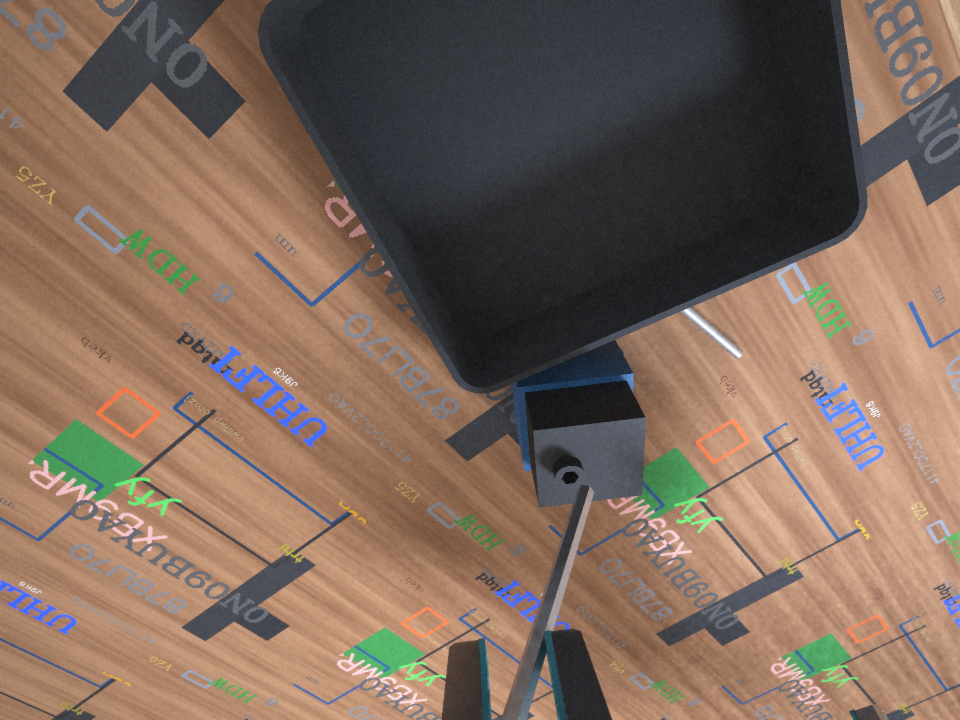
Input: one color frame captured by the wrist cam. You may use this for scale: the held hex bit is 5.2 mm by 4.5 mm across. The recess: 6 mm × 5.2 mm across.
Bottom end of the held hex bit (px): (586, 490)
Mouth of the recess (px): (570, 477)
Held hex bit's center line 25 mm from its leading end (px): (567, 549)
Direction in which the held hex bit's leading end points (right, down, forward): [0.35, -0.48, 0.80]
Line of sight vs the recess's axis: 42°
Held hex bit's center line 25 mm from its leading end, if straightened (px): (605, 552)
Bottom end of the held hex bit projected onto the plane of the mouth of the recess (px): (578, 464)

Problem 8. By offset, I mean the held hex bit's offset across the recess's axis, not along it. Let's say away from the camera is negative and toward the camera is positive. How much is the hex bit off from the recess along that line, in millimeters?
+5 mm

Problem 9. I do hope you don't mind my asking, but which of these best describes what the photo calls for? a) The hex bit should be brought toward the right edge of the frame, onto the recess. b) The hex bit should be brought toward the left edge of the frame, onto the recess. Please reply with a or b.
b

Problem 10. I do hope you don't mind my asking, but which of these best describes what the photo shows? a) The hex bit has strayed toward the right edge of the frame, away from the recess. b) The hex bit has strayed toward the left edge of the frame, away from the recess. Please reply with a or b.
a

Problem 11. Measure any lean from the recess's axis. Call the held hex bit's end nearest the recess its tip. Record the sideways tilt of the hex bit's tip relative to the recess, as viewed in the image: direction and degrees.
Right, 23°
